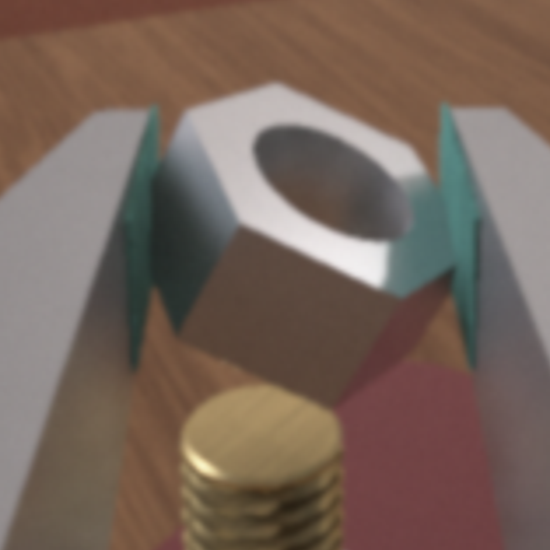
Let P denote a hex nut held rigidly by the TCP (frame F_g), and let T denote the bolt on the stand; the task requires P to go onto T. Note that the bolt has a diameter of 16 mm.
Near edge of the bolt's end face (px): (262, 478)

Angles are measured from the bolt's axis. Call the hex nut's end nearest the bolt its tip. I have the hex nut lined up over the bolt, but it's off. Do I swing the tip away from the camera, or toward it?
Toward the camera.

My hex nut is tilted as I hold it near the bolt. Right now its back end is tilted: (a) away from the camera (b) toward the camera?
b
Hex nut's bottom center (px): (270, 291)
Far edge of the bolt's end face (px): (261, 386)
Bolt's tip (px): (261, 430)
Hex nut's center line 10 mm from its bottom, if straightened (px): (268, 194)

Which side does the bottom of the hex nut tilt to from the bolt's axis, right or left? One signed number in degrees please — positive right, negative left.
-26

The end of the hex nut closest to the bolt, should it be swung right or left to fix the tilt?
It should be swung right.
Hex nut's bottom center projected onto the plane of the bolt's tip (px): (271, 419)
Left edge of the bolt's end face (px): (186, 431)
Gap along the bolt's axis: 14 mm
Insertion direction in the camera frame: [0.01, 0.96, 0.29]

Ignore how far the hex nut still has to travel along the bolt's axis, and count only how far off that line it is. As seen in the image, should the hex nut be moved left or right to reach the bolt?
Left
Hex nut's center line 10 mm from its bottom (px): (316, 210)
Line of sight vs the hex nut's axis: 56 degrees
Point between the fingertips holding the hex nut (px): (300, 169)
